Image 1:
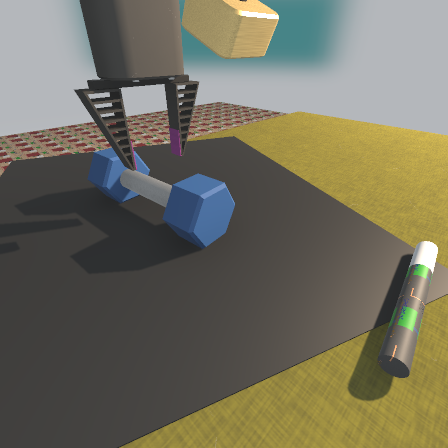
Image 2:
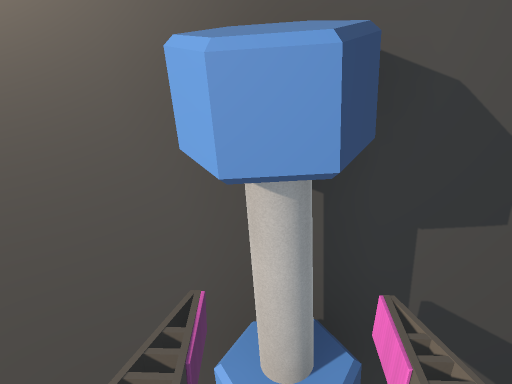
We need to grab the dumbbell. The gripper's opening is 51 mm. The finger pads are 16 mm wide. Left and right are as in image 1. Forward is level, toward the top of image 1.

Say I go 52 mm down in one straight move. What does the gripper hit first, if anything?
Nothing
